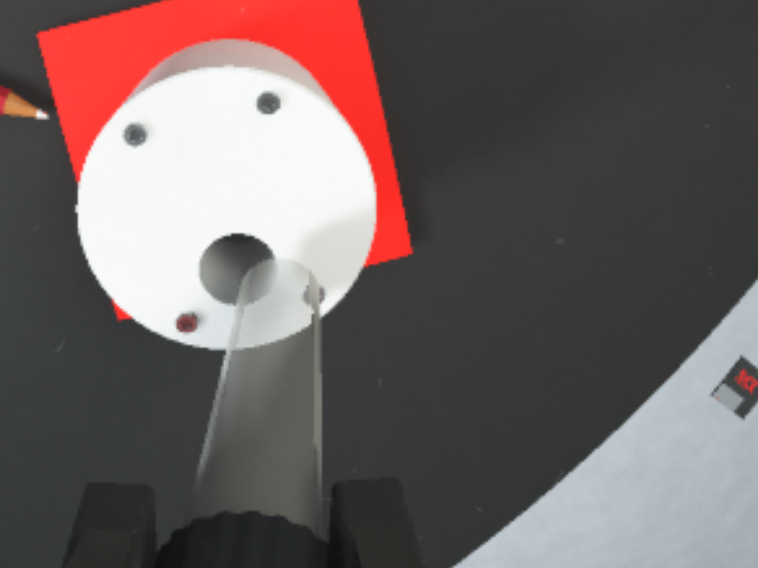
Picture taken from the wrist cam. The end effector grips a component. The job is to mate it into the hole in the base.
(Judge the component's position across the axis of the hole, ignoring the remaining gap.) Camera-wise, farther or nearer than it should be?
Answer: Farther
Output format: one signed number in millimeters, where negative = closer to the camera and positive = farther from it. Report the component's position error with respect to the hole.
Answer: 2.8
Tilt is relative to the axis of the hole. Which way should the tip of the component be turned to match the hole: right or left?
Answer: Left
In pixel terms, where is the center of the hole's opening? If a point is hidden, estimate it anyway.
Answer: (237, 270)
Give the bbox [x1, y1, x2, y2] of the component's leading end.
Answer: [244, 260, 315, 324]
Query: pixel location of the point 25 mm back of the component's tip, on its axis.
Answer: (275, 335)
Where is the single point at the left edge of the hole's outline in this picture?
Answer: (198, 272)
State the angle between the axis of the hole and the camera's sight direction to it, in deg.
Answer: 22 degrees
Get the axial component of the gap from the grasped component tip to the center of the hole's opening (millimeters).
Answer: 11.8 mm
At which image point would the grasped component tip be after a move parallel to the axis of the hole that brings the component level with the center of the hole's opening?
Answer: (277, 276)
